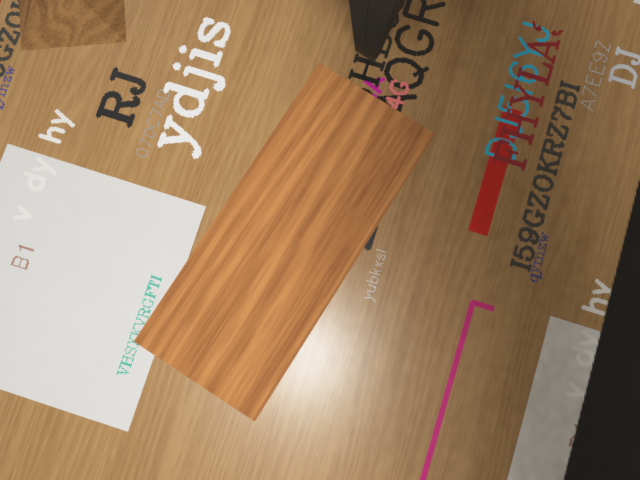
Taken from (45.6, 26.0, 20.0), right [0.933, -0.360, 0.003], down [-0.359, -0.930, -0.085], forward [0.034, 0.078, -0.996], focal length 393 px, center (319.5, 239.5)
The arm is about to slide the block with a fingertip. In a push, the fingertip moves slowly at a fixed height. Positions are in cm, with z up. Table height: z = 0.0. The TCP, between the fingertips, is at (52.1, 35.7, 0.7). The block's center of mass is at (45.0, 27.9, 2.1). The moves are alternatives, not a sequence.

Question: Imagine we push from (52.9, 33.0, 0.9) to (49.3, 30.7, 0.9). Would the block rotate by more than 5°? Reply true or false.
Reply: false

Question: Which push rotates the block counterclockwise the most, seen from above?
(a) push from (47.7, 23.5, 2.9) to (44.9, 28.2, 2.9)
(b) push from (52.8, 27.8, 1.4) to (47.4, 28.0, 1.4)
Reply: (b)

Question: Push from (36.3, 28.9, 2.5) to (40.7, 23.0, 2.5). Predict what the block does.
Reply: It slides, and turns counterclockwise by about 30° (seen from above).

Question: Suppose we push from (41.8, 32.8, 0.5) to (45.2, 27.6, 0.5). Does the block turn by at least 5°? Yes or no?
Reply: No

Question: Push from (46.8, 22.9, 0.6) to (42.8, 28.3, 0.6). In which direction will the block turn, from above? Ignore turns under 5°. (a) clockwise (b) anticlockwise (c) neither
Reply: a

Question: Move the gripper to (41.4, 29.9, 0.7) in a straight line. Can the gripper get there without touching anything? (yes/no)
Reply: no

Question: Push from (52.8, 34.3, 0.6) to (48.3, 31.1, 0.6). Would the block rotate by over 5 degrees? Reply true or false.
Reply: false

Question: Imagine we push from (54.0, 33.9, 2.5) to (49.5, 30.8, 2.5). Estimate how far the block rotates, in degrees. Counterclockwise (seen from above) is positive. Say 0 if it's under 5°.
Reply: 0

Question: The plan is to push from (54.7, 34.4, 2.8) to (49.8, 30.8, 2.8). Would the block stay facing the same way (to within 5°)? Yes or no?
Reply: Yes

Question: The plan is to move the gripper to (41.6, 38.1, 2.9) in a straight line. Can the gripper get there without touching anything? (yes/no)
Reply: yes

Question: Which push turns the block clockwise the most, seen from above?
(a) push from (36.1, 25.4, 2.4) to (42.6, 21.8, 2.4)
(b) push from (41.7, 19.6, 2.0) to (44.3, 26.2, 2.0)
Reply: (b)
